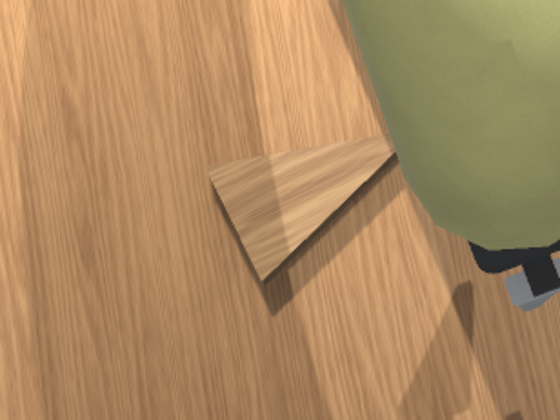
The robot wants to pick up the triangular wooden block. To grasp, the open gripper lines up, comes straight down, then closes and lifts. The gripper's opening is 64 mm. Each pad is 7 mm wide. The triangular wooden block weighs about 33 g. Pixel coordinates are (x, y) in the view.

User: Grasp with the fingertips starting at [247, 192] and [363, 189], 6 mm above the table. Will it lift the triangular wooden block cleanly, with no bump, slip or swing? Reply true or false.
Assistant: false
